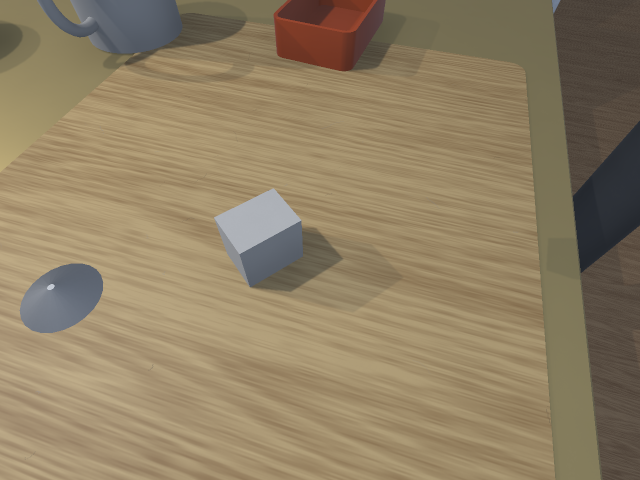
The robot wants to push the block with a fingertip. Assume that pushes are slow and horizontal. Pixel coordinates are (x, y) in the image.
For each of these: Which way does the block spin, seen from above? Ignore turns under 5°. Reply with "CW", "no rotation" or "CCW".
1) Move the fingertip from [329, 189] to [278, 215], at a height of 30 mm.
no rotation
